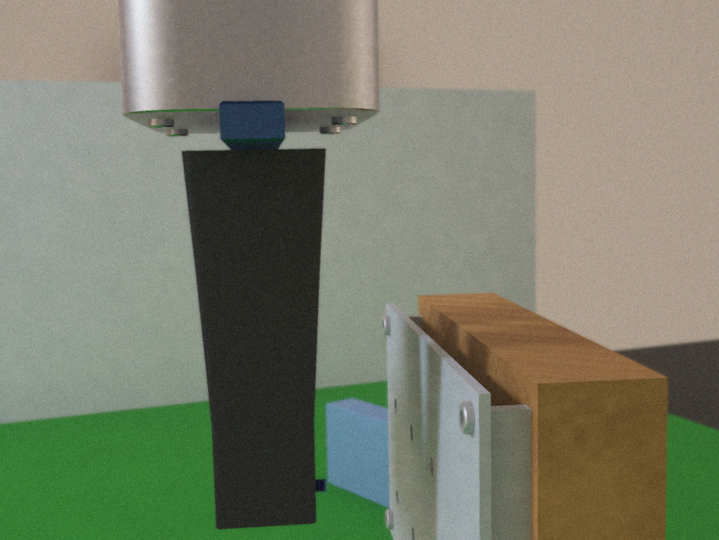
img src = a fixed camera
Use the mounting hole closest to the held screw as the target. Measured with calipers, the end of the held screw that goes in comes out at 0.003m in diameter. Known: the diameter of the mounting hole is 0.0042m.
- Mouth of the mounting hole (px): (431, 465)
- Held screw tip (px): (325, 485)
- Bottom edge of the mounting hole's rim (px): (432, 475)
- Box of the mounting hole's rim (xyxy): [429, 456, 433, 475]
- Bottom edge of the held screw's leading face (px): (325, 492)
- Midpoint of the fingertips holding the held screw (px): (266, 507)
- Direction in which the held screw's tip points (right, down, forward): [1.00, -0.03, -0.06]
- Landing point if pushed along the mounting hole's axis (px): (431, 479)
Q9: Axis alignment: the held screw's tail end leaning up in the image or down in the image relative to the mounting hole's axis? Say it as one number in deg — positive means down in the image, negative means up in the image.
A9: -2.3
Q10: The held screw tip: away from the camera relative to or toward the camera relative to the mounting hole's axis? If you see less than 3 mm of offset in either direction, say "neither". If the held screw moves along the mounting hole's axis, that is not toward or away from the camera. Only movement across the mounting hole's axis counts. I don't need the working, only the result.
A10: neither
